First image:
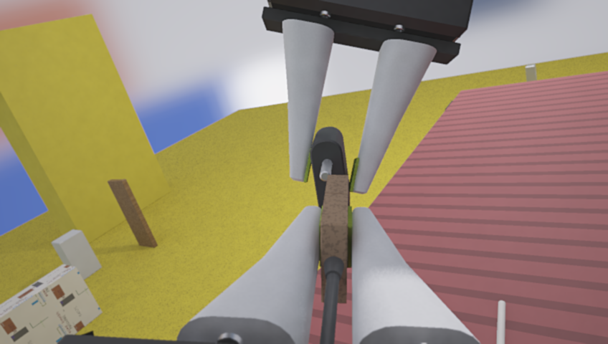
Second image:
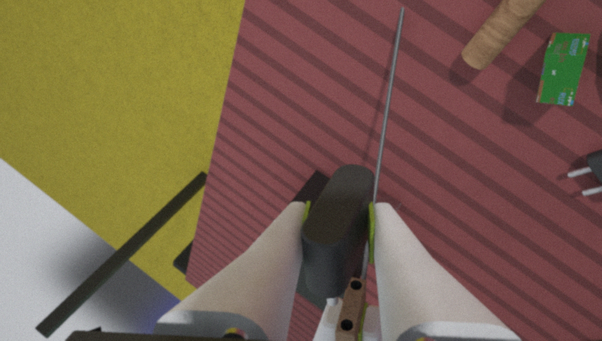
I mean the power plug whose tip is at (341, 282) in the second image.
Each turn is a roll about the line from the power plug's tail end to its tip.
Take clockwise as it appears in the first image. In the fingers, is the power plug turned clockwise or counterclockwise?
Counterclockwise

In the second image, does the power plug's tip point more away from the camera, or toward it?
Away
